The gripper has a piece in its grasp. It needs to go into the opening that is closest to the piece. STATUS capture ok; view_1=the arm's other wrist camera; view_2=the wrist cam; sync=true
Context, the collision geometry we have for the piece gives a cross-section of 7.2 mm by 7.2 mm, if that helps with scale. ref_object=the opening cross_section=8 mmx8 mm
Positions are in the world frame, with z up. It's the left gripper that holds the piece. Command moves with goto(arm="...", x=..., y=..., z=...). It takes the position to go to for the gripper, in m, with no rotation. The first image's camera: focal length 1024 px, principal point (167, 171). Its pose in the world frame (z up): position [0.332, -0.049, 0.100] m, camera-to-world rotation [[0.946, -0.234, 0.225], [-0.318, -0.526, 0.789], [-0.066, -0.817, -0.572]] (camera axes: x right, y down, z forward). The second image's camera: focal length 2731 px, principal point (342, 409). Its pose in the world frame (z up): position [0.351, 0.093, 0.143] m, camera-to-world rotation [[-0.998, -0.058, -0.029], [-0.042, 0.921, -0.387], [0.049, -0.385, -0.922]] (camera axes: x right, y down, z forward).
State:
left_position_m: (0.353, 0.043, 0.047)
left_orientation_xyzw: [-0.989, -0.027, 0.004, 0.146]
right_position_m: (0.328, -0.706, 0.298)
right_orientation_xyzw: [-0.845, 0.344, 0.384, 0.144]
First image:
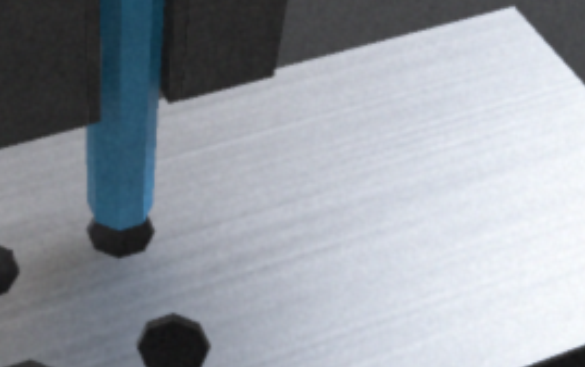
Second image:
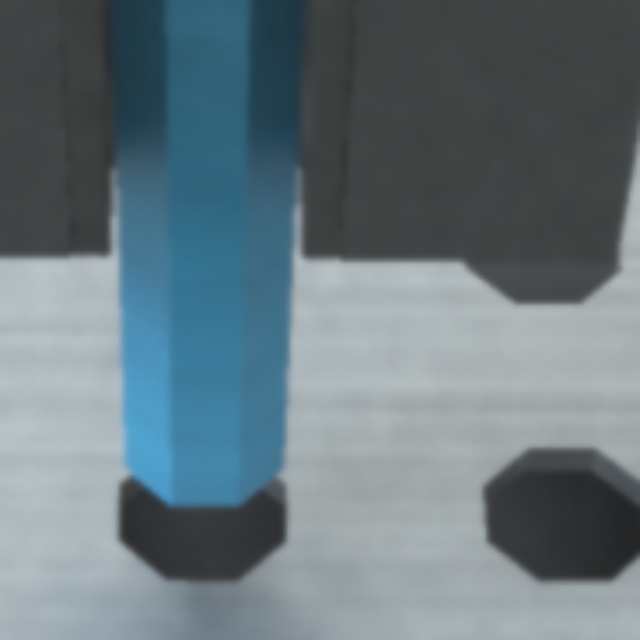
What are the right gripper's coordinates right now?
(0.328, -0.706, 0.298)
